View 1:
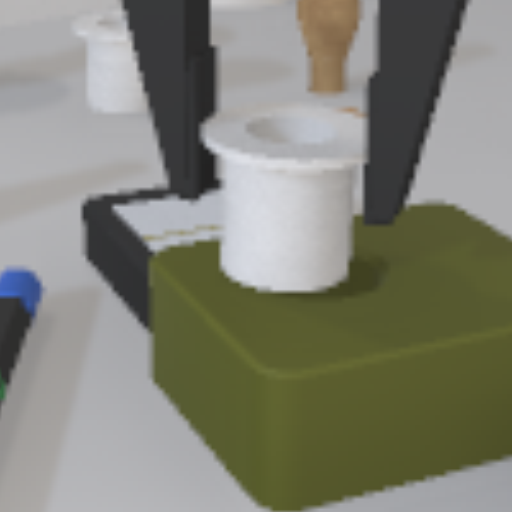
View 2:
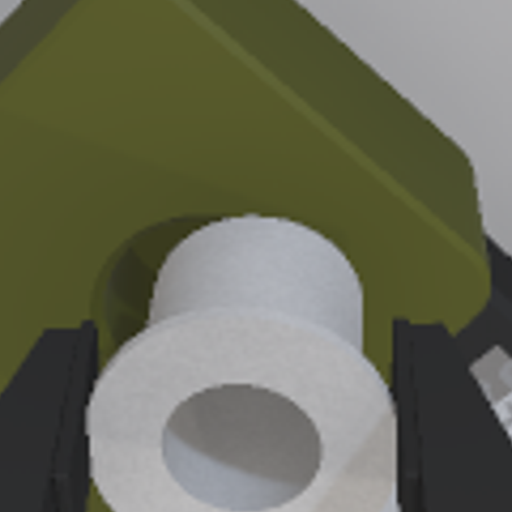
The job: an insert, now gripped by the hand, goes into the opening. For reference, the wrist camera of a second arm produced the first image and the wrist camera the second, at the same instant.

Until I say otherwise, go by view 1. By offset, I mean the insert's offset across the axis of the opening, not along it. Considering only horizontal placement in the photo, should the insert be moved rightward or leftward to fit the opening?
It should be moved rightward.
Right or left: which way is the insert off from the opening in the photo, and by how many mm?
Left, 6.3 mm
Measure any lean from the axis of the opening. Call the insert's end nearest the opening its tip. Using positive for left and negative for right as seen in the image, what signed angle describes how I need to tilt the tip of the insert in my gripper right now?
-2°
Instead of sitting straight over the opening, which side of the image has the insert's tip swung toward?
Left
